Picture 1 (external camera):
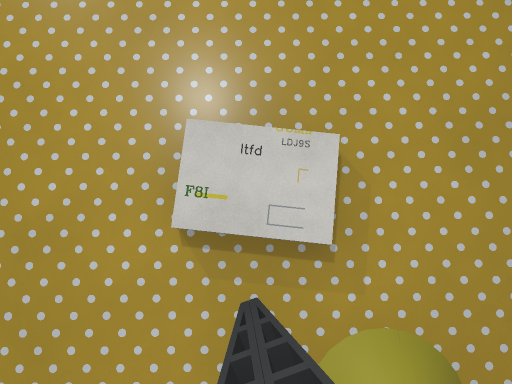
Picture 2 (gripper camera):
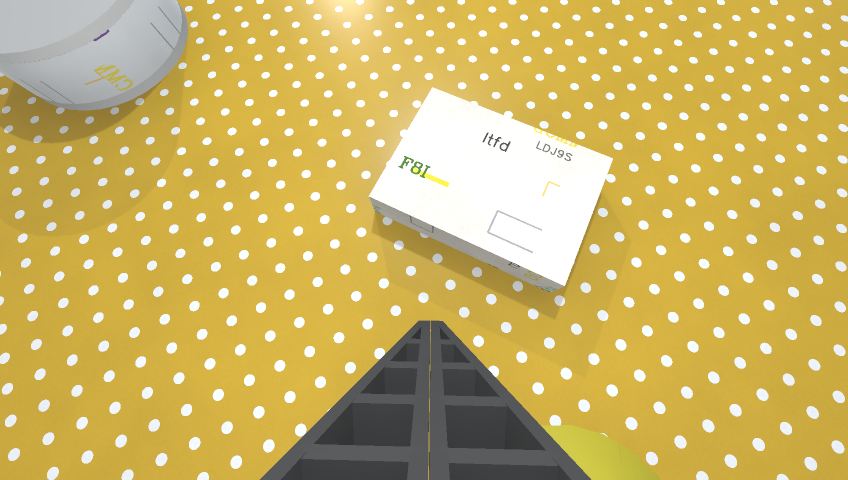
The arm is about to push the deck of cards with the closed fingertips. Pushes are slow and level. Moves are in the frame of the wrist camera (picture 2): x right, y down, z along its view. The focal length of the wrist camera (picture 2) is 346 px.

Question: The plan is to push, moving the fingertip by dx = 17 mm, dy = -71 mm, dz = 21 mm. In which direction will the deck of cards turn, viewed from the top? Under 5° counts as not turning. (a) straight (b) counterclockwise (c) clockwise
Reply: c

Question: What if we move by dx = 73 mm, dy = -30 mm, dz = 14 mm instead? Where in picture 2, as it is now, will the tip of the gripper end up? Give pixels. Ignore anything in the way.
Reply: [606, 249]

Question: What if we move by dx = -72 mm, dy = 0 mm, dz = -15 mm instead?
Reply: [215, 343]

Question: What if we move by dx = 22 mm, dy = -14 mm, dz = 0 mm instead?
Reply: [488, 292]
